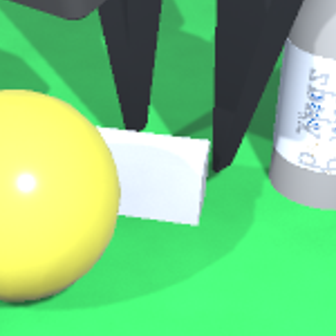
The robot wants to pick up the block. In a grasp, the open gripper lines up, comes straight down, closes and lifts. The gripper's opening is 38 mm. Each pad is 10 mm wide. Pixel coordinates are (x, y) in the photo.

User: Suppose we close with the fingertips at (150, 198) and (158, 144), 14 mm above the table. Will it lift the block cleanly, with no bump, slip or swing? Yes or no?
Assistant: Yes
